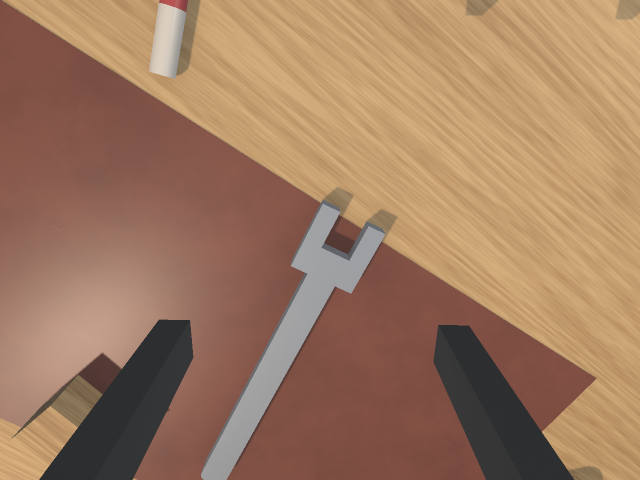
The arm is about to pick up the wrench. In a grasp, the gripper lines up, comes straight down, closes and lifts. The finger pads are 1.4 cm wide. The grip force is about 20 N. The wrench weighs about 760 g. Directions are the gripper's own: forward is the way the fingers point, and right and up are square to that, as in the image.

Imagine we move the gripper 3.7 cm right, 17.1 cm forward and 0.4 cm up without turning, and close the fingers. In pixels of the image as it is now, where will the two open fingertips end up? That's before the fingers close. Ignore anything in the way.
(314, 203) and (422, 205)

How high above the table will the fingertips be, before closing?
0.8 cm

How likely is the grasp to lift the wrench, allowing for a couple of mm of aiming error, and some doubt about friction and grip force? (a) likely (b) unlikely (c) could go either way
b
